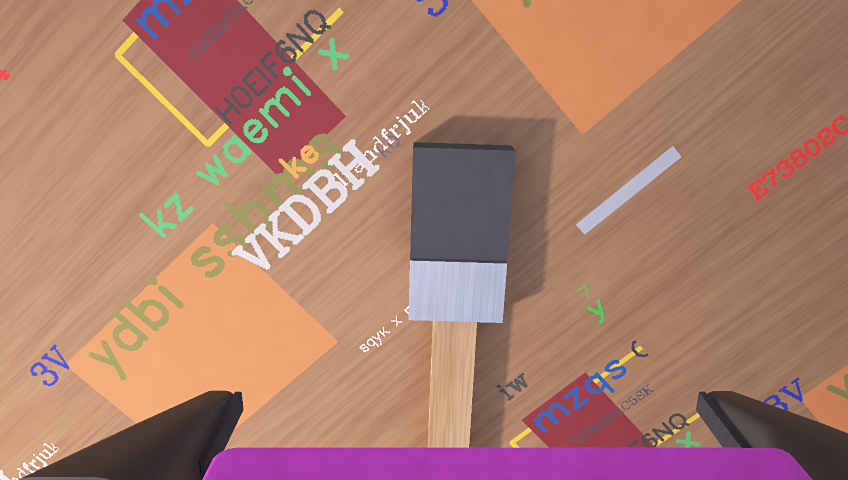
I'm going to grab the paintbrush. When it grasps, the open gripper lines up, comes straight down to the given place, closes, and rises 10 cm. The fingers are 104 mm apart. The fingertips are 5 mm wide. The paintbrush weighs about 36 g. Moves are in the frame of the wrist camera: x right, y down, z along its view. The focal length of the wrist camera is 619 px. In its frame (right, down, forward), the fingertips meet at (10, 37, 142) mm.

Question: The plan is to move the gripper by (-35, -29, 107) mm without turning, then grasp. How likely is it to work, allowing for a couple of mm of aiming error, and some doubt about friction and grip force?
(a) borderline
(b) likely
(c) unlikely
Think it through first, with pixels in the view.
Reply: Open fingertips: (235, 258) and (493, 258)
Their height above the table: 10 mm
Way in: a finger hits the paintbrush at (494, 263).
Answer: c

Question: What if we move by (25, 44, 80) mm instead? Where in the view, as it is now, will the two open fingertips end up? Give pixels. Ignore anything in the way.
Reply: (377, 464) and (667, 464)

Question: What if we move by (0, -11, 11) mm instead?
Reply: (256, 342) and (676, 342)

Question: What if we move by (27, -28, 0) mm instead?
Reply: (362, 278) and (816, 277)
